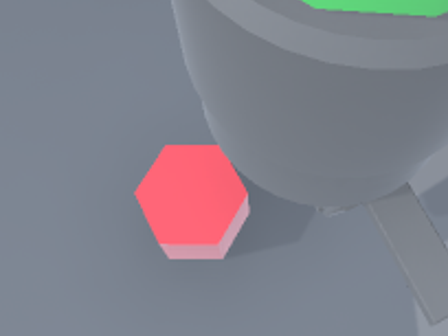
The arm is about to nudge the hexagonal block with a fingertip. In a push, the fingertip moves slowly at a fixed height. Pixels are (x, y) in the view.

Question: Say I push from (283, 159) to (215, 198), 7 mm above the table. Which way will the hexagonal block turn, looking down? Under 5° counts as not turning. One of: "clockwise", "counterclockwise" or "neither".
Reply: neither
